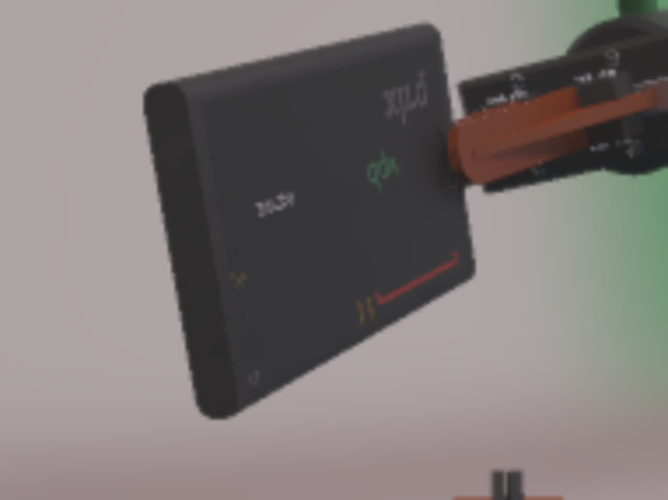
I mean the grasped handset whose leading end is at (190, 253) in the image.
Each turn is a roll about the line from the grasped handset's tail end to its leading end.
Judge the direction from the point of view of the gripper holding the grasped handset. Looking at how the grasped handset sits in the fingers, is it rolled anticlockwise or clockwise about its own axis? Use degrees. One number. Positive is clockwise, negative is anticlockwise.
-6.8
